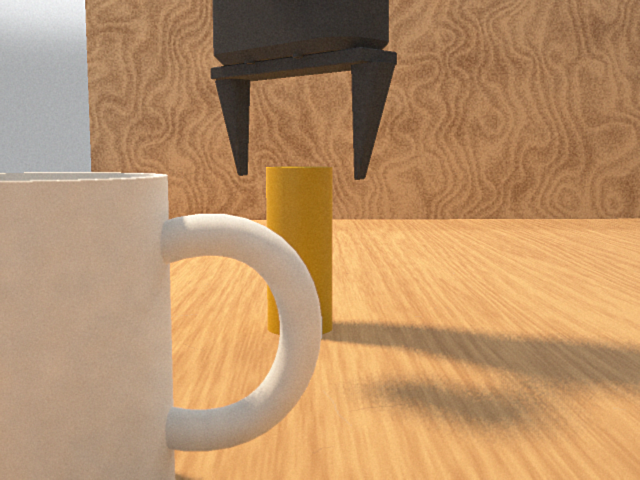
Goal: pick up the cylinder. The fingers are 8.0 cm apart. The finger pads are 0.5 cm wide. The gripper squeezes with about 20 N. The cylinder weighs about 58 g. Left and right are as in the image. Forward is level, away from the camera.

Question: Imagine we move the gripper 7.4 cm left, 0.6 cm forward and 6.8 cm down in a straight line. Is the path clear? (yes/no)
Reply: yes
